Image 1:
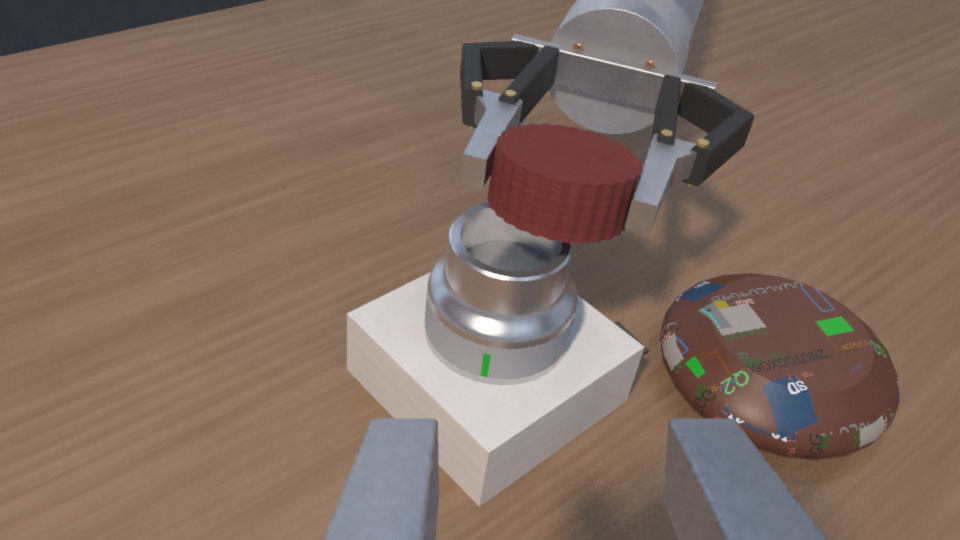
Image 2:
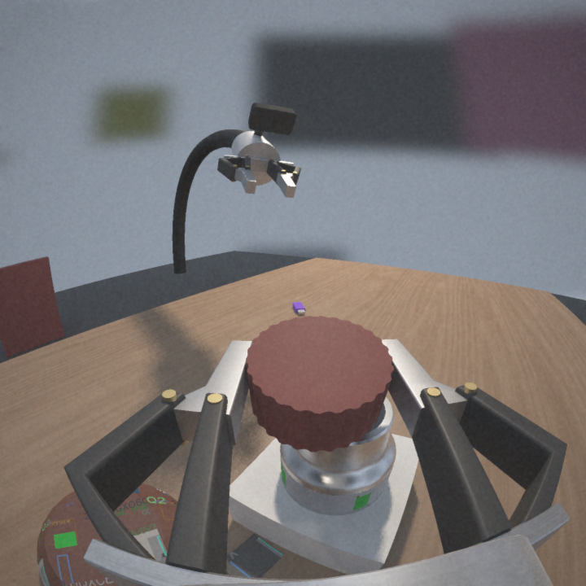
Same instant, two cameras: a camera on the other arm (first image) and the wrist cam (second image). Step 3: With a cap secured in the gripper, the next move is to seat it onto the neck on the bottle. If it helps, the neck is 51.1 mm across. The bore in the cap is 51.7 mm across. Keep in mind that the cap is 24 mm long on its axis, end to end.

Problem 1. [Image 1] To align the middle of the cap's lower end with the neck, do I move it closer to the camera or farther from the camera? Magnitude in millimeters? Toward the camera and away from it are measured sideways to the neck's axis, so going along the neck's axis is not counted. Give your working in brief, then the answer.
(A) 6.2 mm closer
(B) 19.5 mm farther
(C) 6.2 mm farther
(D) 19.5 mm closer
Image 1: bottom at (557, 207), neck at (511, 237)
Image 2: bottom at (316, 396), neck at (344, 407)
Let g be the gap along the axis, d the offset away from image 1's camera, and s the offset to the right in image 1
s ≈ 16.3 mm
In image 1 it looks 14.6 mm out along the axis: 0.78 g + 0.62 d - 0.02 s = 14.6
In image 2 it looks 3.2 mm out along the axis: 0.77 g - 0.59 d - 0.25 s = 3.2
Solving: g = 14.2 mm, d = 6.2 mm
Answer: A
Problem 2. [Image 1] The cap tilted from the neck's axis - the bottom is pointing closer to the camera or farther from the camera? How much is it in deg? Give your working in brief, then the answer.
If it were straight, the cap would be seen about 54° from end-on
It's seen about 65° from end-on
Its upper end leans 65 - 54 = 11° farther from the camera, so its bottom points closer to the camera
Answer: Closer, 11°
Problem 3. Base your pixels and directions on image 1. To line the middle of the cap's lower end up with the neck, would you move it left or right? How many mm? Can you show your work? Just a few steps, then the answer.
Bottom at (557, 207), neck at (511, 237)
Gap along the axis ≈ 14.2 mm
Pushed straight on, it lands at (551, 235)
Its miss has a component of 39.7 px right
Scale that way ≈ 2.43 px/mm
Offset = 39.7 / 2.43 = 16.3 mm
Answer: Left, 16.3 mm
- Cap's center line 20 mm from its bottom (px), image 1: (567, 162)
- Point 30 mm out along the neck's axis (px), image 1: (520, 177)
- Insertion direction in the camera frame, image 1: [-0.10, 0.75, 0.66]
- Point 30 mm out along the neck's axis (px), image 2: (350, 355)
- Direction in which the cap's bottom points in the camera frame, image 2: [-0.01, 0.89, 0.46]
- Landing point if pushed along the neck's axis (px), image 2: (315, 419)
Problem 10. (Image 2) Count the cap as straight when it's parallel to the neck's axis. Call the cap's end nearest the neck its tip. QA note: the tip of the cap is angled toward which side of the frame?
Left
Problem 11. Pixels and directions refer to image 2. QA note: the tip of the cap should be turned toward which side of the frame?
Right
